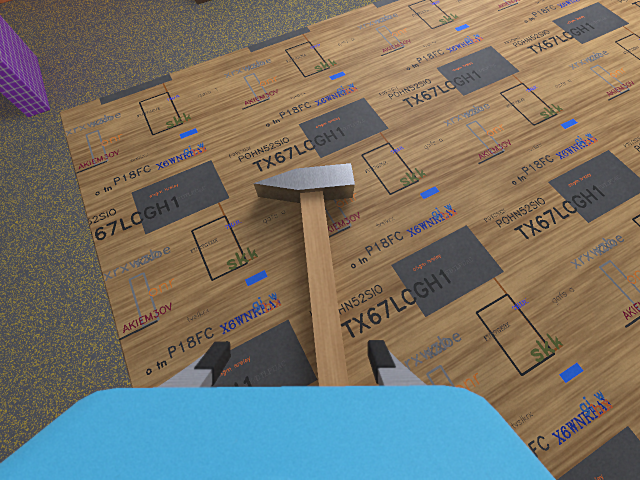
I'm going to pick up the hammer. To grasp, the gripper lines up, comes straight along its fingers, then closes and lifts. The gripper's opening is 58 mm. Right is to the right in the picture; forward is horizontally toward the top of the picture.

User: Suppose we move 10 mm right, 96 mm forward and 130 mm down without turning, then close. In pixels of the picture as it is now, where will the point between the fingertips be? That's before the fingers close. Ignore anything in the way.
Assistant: [322, 252]

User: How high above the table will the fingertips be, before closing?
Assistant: 17 mm

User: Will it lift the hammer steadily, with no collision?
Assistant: No.

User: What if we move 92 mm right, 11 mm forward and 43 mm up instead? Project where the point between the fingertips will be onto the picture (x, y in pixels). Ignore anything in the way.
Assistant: [584, 297]

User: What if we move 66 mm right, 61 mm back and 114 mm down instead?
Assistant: [406, 461]
